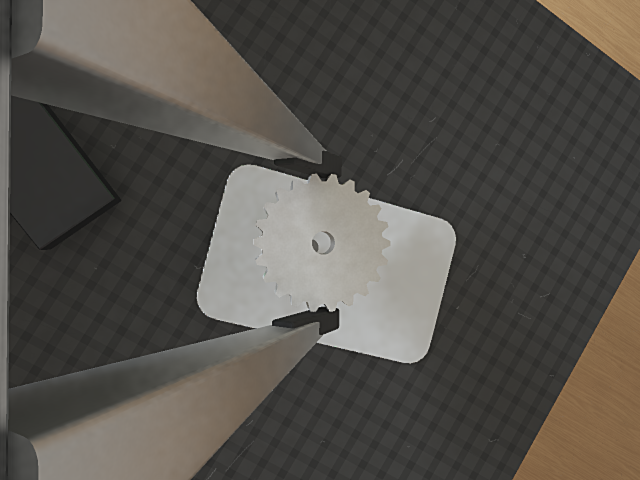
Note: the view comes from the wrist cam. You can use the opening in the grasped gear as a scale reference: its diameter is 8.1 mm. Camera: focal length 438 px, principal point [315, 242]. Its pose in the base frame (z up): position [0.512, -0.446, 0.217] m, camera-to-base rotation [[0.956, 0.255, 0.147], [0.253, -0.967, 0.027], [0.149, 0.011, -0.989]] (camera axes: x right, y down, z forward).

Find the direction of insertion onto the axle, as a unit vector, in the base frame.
[0.00, 0.00, -1.00]
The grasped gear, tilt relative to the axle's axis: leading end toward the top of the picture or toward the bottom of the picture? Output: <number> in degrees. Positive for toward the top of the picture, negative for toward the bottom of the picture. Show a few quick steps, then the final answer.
Leading end at [319, 242]
10 mm back along its center line: [324, 243]
If it were straight, that would be at [324, 243]
The difference has a component of 0.0 px toward the bottom of the picture
At about 2.95 px/mm, that's 0.0 / 2.95 = 0.0 mm
Its tail end leans asin(0.0 / 10) = 0° that way
Answer: 0
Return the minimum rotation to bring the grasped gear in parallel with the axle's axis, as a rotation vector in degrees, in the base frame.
[0, 0, 0]
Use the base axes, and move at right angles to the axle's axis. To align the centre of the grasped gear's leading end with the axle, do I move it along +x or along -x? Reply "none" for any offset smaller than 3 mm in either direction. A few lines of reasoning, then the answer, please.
Move right ≈ -2.3 mm, along [0.97, 0.26, 0.00]
Move toward the bottom of the picture ≈ 1.9 mm, along [0.26, -0.97, 0.00]
x: -2.3 × 0.97 + 1.9 × 0.26 = -1.7 mm
Answer: none
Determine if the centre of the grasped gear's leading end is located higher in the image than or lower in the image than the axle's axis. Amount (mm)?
1.9 mm higher
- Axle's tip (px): [309, 247]
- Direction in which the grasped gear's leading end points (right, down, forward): [-0.15, -0.01, 0.99]
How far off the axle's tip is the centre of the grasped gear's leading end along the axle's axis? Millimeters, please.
Hard to tell from nearly end-on: probably 6 to 24 mm. A look from the side would settle it.
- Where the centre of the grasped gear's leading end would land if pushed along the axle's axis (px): [315, 242]
